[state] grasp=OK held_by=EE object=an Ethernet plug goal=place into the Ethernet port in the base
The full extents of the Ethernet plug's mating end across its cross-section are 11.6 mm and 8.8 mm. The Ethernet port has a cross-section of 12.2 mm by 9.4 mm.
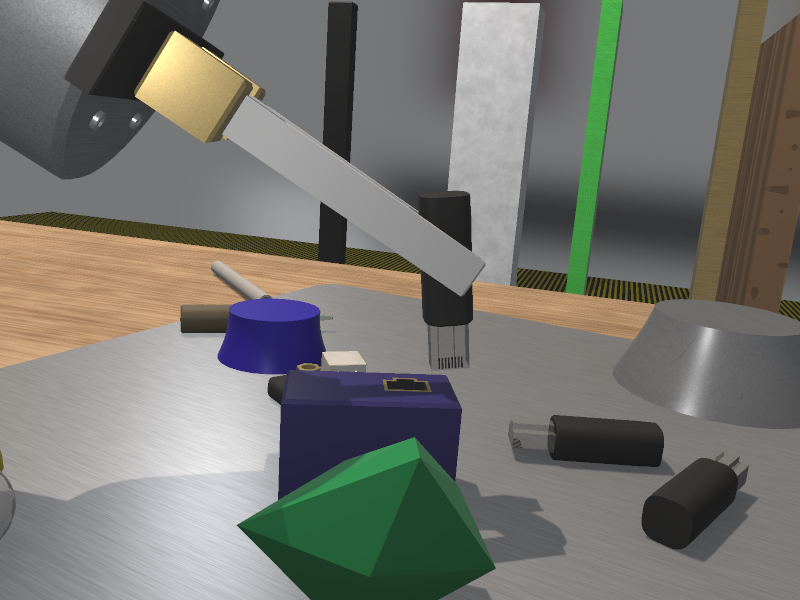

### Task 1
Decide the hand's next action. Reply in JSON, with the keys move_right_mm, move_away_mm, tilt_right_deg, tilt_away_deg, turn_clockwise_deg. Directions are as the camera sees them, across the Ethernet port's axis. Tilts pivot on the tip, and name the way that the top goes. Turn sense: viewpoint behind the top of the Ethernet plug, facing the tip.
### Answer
{"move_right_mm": -12.5, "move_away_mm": -2.3, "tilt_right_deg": 6, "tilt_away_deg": 3, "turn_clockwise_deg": 0}
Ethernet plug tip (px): (448, 365)
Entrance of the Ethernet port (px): (406, 385)
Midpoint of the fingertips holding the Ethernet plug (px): (465, 270)
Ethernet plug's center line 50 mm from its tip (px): (444, 203)
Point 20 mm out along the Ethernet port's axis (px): (411, 323)
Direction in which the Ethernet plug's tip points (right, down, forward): [0.05, 0.96, 0.27]
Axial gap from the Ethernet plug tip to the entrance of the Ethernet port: 6.8 mm
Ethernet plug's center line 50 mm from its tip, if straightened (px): (463, 203)
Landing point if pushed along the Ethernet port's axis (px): (447, 386)
